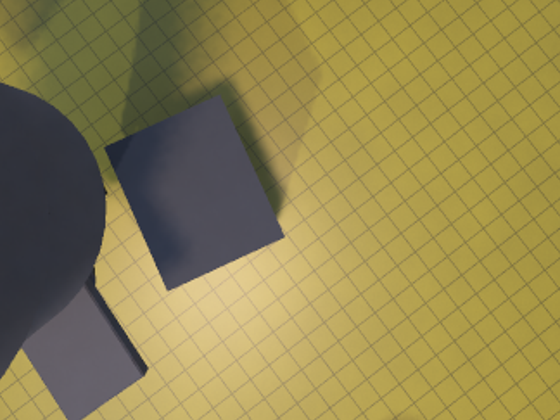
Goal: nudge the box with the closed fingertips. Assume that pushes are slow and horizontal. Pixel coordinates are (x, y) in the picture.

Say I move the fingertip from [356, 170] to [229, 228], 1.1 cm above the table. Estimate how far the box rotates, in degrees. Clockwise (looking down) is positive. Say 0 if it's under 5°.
25
